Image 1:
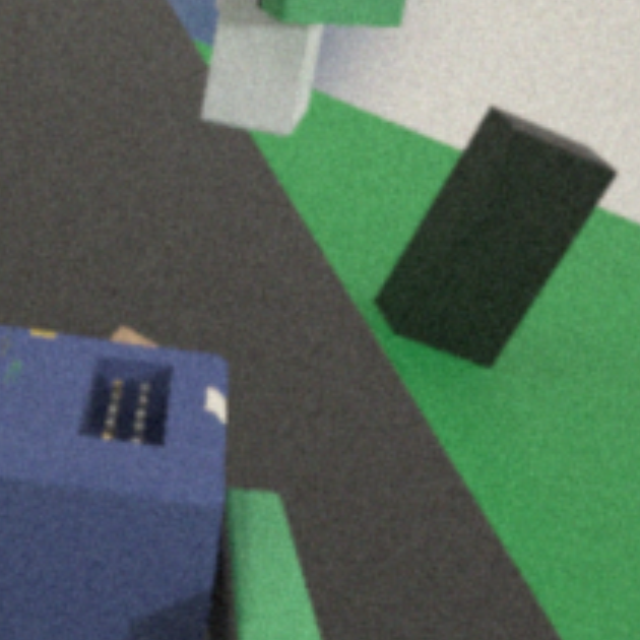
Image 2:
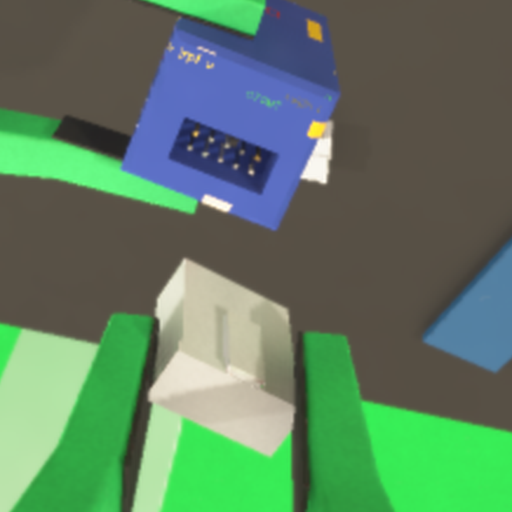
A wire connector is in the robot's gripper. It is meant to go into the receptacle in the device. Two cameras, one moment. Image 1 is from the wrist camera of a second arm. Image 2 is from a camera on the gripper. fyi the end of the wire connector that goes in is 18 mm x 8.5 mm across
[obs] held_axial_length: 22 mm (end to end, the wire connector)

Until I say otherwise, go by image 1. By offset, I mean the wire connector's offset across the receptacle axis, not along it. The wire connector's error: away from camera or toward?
Away from the camera.
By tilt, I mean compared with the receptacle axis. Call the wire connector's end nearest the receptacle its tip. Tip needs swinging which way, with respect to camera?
Away from the camera.
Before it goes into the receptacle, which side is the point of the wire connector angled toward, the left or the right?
It's angled toward the left.
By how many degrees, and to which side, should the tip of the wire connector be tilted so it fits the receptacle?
3° to the right
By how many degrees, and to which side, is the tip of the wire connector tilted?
3° to the left
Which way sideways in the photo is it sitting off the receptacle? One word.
right
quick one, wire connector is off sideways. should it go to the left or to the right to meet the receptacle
to the left
